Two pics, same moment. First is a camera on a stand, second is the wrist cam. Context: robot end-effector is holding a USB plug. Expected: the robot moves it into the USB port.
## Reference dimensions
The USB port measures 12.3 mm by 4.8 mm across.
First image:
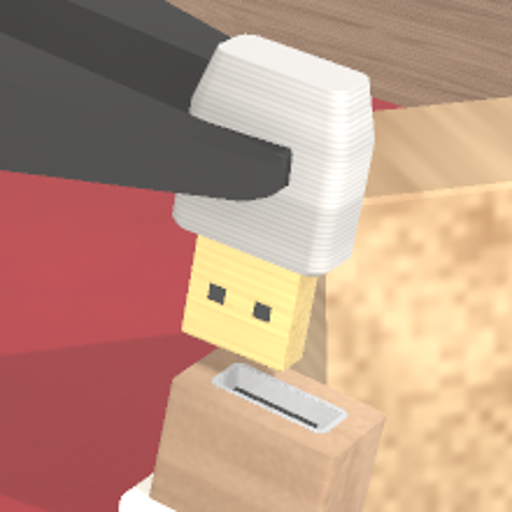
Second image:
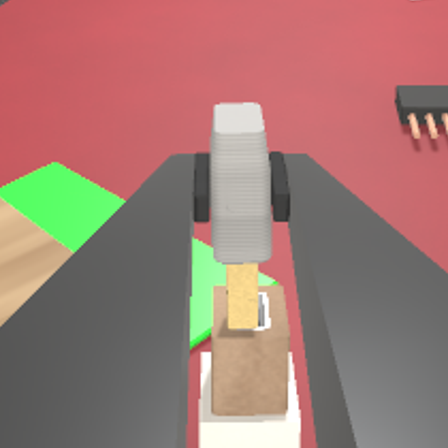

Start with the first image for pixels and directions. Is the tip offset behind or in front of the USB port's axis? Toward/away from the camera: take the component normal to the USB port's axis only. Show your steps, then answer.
The first image: tip at [241, 345], USB port at [279, 397]
The second image: tip at [241, 310], USB port at [249, 310]
Let g be the gap along the axis, d the offset away from the first image's camera, and s the offset to the right in the first image
s ≈ -4.9 mm
In the first image it looks 4.3 mm out along the axis: 0.86 g + 0.5 d + 0.01 s = 4.3
In the second image it looks -1.1 mm across the axis (right is positive): -0.9 d - 0.44 s = -1.1
Solving: g = 3.0 mm, d = 3.6 mm
=> behind

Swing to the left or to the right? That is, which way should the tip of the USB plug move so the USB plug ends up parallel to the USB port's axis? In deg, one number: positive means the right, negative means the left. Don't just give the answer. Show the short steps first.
Tip at [241, 345]
30 mm back along its center line: [291, 73]
If it were straight, that would be at [297, 79]
The difference has a component of 7.7 px to the left
At about 10.37 px/mm, that's 7.7 / 10.37 = 0.7 mm
Its tail end leans asin(0.7 / 30) = 1° that way, so its tip points to the right
=> -1

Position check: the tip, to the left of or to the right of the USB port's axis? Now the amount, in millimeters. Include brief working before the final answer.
Tip at [241, 345], USB port at [279, 397]
Gap along the axis ≈ 2.9 mm
Pushed straight in, it lands at [236, 369]
Its miss has a component of 48.5 px to the left
Scale that way ≈ 9.85 px/mm
Offset = 48.5 / 9.85 = 4.9 mm
=> 4.9 mm left

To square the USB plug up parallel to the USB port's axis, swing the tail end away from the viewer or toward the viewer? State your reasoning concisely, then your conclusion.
If it were straight, the USB plug would be seen about 61° from end-on
It's seen about 63° from end-on
Its tail end leans 63 - 61 = 2° away from the viewer, so its tip points toward the viewer
=> toward

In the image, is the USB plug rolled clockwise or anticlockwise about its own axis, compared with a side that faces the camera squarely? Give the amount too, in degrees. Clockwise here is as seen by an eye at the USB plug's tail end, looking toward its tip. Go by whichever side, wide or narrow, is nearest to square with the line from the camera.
25 degrees clockwise
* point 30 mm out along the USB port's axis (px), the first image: [338, 132]
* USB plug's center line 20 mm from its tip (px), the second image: [239, 190]
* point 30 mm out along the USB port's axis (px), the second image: [251, 130]
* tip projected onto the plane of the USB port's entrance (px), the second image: [241, 327]
